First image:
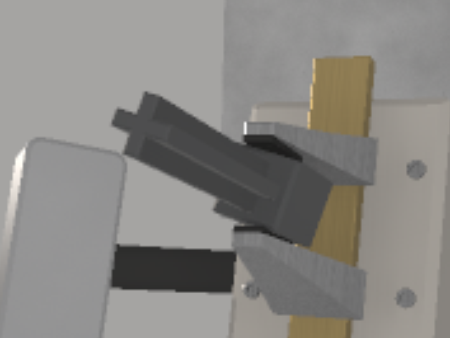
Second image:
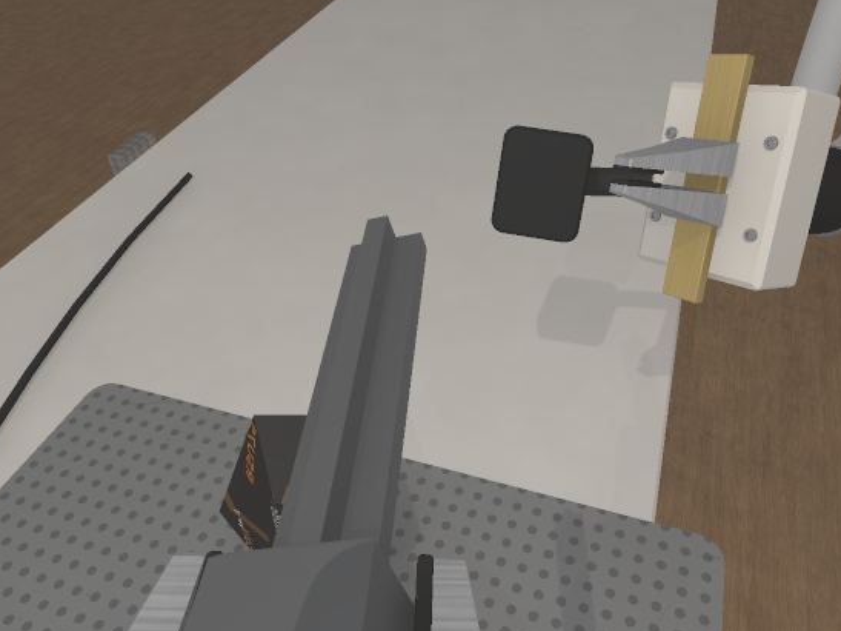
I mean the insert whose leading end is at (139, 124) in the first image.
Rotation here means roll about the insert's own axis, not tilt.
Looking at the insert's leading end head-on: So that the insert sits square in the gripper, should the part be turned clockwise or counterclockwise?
counterclockwise

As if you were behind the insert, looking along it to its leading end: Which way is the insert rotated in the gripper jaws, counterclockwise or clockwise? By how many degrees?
counterclockwise, 15.8 deg

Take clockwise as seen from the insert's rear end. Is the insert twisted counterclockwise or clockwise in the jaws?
counterclockwise

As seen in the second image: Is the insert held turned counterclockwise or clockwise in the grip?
counterclockwise
